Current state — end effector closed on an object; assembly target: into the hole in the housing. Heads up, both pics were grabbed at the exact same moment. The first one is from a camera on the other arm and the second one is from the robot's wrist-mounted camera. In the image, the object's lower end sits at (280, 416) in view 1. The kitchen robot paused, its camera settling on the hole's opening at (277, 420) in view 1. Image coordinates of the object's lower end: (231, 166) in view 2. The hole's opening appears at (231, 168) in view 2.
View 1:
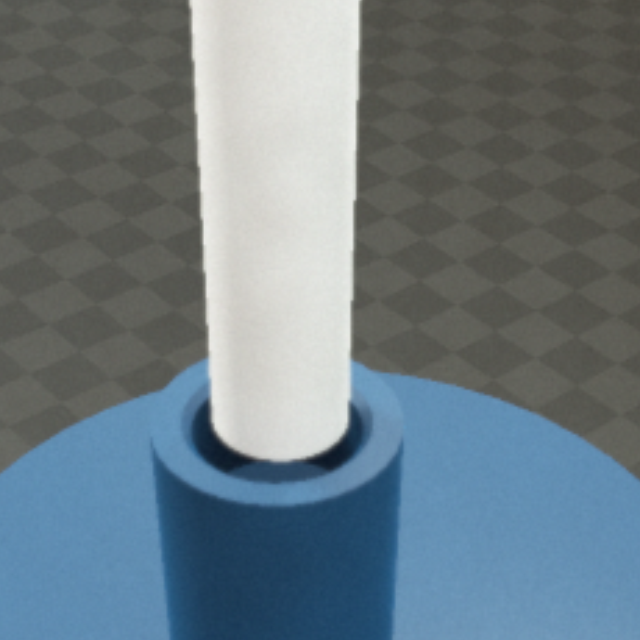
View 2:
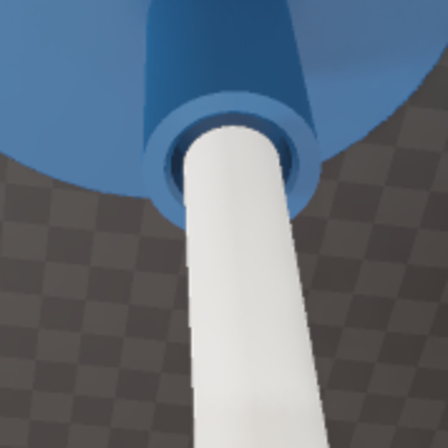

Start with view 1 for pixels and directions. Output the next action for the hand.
It's lined up and straight, so guide it straight in.
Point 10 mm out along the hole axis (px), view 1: (275, 333)
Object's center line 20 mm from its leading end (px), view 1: (278, 232)
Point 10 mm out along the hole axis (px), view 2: (235, 212)
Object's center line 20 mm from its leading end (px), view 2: (241, 260)
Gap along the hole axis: 0.2 mm
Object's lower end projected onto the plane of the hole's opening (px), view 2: (231, 165)
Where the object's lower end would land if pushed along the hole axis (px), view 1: (280, 418)
